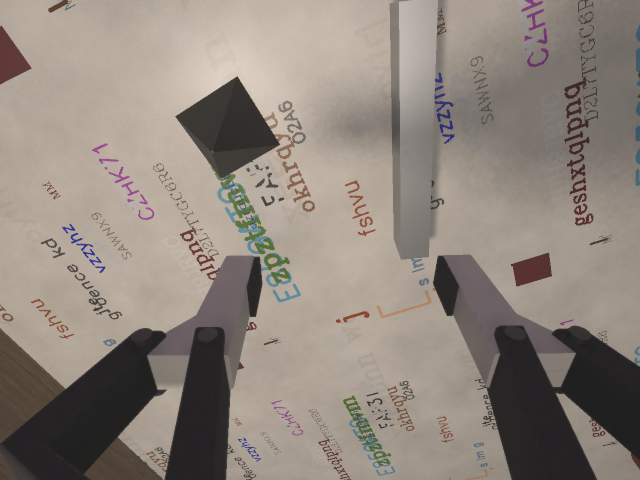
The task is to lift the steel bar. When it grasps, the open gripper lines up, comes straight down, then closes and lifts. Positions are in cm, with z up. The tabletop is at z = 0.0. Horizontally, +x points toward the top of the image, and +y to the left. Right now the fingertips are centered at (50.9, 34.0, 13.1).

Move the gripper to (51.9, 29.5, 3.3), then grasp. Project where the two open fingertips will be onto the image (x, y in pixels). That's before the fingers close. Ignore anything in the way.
(366, 151) and (472, 151)

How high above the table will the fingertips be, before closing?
3.3 cm

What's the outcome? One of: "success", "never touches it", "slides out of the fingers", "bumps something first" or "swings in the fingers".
never touches it

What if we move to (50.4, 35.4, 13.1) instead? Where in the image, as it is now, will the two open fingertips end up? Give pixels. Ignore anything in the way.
(220, 284) and (390, 284)

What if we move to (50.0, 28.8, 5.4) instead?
(383, 199) and (494, 199)
